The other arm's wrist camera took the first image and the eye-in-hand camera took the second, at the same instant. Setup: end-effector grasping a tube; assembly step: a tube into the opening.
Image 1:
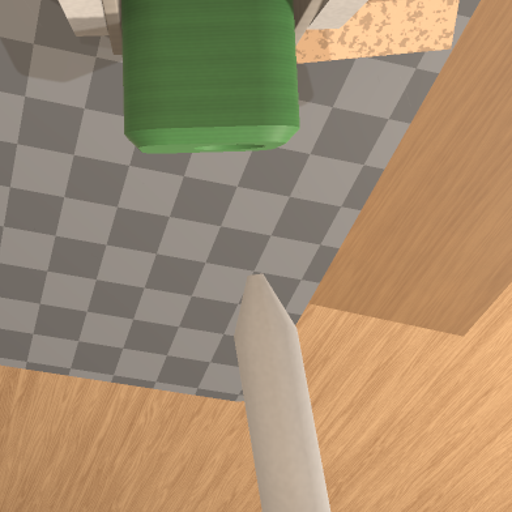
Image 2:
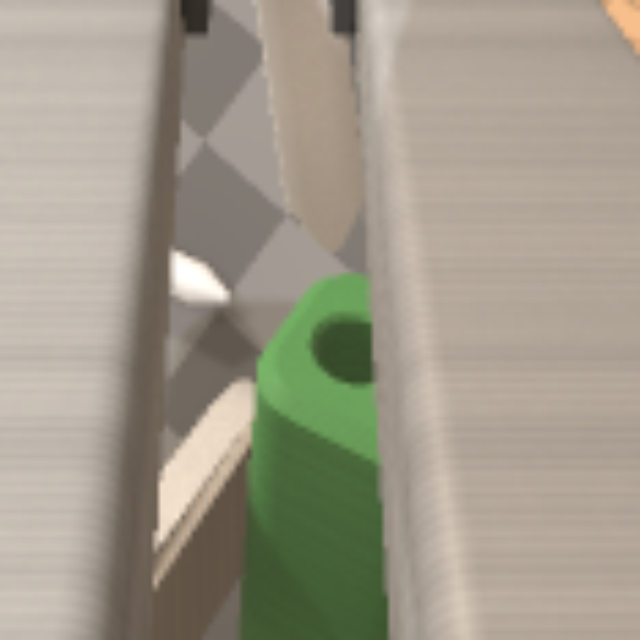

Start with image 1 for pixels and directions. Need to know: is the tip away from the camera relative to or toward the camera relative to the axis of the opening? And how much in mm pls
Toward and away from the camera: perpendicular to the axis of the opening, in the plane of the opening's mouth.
4 mm toward
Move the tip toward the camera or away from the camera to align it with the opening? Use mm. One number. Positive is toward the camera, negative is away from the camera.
-4
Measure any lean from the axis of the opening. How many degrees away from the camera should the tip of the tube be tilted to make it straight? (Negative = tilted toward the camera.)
-7°
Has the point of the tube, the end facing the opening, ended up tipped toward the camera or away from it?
Away from it
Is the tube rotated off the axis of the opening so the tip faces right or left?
left
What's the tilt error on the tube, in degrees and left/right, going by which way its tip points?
7° left
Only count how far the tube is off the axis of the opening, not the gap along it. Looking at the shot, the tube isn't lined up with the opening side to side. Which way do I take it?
Left
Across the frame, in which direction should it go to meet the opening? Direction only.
left
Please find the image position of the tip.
(255, 274)
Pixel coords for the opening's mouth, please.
(229, 147)
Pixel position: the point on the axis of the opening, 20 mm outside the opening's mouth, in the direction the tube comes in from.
(235, 290)
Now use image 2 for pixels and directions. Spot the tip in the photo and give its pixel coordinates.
(332, 244)
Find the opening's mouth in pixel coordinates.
(355, 347)
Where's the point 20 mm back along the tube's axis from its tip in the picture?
(313, 104)
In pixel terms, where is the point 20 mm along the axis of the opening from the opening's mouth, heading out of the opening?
(370, 212)
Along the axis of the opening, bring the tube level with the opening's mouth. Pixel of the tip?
(320, 362)
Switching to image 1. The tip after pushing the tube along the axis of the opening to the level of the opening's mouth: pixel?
(249, 144)
